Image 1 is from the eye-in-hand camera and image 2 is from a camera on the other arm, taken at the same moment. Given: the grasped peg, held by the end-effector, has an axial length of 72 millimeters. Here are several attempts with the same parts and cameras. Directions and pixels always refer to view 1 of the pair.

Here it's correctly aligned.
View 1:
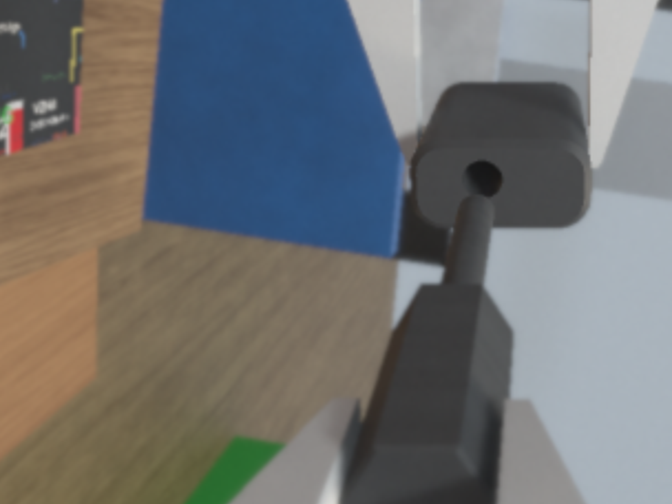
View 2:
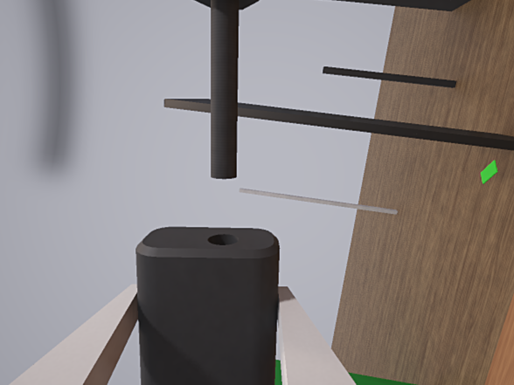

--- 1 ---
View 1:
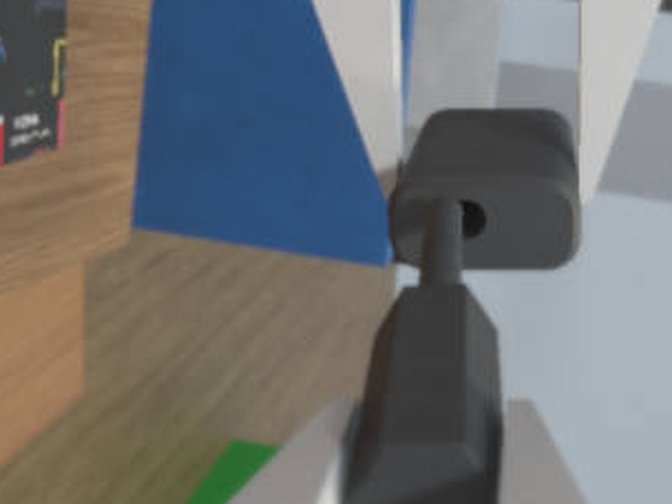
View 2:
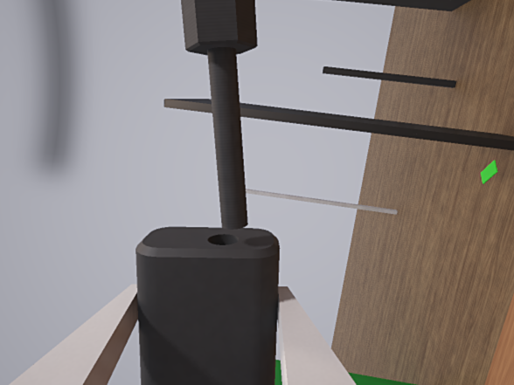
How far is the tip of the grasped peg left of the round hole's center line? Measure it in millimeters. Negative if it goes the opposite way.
+3.7
